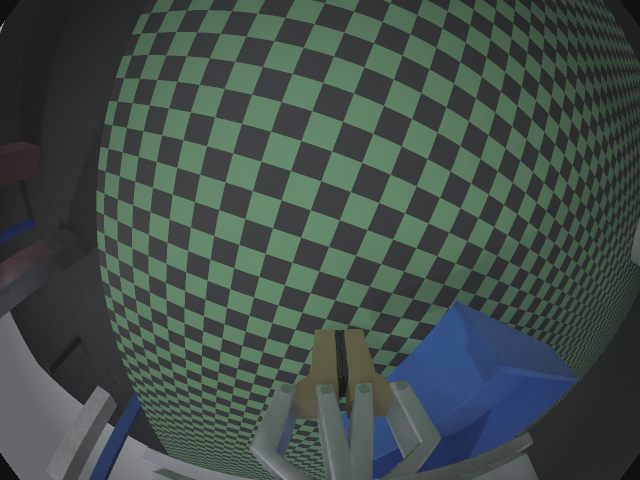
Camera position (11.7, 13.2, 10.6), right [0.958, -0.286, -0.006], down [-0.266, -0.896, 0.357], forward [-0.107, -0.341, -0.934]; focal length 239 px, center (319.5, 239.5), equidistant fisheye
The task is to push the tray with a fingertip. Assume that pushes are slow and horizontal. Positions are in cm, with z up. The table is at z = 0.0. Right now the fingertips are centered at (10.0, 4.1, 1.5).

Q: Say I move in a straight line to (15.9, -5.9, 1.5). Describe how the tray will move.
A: It slides along with almost no turn.

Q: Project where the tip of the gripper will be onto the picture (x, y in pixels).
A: (438, 398)

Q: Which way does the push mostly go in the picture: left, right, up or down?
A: right

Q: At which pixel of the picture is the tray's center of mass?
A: (462, 410)

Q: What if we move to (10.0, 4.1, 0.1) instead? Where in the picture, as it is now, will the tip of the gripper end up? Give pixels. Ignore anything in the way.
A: (336, 324)

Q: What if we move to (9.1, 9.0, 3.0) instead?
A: (285, 285)
